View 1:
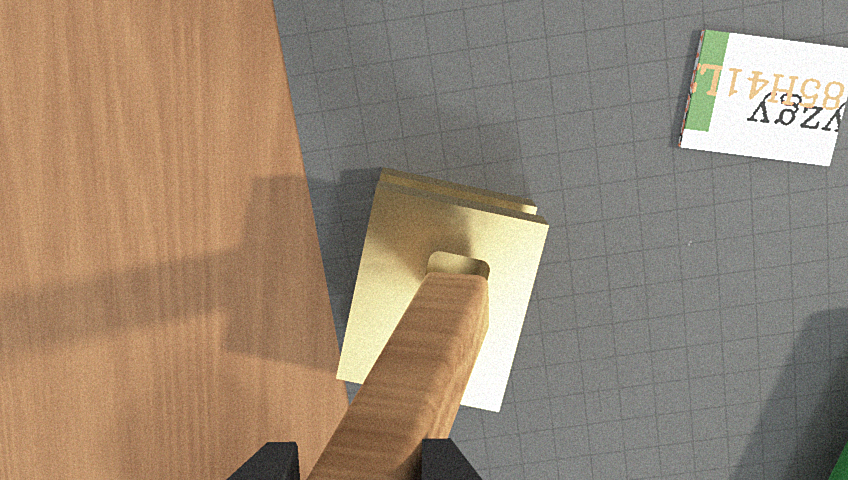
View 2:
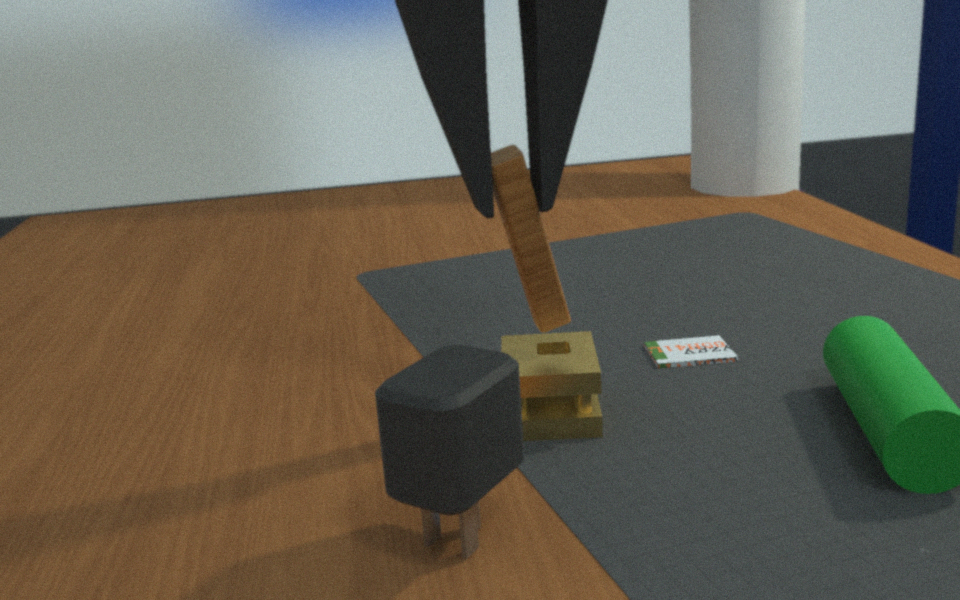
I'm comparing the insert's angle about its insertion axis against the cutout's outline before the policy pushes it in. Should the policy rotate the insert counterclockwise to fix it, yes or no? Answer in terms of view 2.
No.
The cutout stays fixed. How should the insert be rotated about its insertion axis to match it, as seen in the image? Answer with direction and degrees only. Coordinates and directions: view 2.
clockwise 14 degrees
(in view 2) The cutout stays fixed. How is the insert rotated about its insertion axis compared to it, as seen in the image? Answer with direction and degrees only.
counterclockwise 14 degrees
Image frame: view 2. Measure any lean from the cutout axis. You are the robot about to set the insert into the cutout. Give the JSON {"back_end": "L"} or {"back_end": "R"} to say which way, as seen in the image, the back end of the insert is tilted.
{"back_end": "L"}
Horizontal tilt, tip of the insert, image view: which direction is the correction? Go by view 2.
Left
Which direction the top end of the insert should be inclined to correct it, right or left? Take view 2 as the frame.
It should be inclined to the right.
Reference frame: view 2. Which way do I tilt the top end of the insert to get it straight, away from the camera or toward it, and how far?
Away from the camera, 13 degrees
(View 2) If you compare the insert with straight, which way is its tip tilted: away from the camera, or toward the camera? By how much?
Away from the camera, 13 degrees
